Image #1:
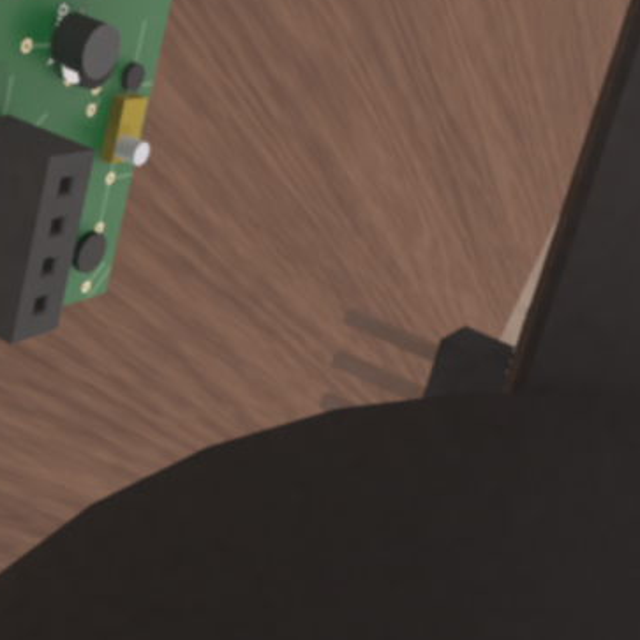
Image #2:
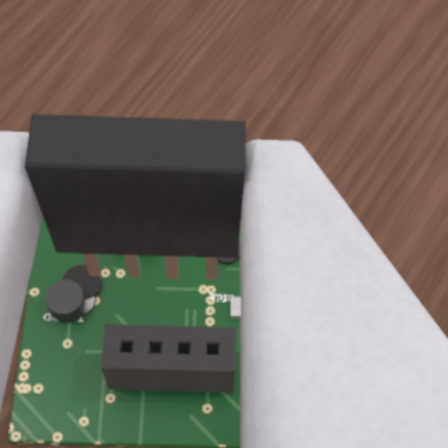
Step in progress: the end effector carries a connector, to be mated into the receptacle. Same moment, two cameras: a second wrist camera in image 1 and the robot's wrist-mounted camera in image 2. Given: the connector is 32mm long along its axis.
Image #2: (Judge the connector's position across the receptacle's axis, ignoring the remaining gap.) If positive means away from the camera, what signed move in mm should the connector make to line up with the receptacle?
+3 mm

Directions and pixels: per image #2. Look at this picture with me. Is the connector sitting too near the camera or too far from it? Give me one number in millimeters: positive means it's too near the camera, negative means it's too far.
+3 mm

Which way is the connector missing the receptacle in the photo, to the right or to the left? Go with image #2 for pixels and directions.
It's missing it to the left.

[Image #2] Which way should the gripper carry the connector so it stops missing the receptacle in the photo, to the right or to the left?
It should carry it to the right.
